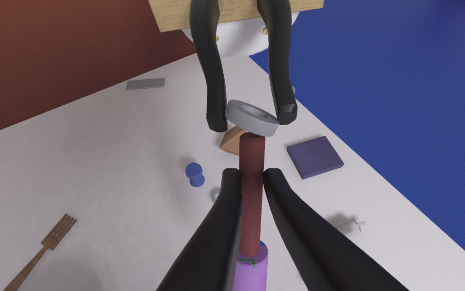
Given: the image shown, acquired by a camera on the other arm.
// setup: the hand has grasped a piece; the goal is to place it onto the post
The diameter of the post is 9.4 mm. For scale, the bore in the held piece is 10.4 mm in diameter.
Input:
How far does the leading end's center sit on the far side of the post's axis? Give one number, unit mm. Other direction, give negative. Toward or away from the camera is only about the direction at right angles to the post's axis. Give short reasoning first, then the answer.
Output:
Leading end at (248, 123), post at (252, 135)
Gap along the axis ≈ 4.0 mm
Pushed straight on, it lands at (248, 134)
Its miss has a component of 0.5 px away from the camera
Scale that way ≈ 0.88 px/mm
Offset = 0.5 / 0.88 = 0.6 mm
So: 0.6

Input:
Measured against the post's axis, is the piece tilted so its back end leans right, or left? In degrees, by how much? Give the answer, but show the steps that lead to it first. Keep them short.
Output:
Leading end at (248, 123)
10 mm back along its center line: (260, 97)
If it were straight, that would be at (249, 95)
The difference has a component of 10.8 px right
At about 2.91 px/mm, that's 10.8 / 2.91 = 3.7 mm
Its back end leans asin(3.7 / 10) = 22° that way, so its leading end points left
So: Right, 22°

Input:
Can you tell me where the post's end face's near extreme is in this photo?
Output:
(252, 138)

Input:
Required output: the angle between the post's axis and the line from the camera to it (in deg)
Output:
71°

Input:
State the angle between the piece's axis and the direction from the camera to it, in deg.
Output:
76°

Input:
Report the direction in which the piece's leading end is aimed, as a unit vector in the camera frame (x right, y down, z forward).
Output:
[-0.37, 0.86, 0.35]

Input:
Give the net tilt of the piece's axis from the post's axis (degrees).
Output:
22°
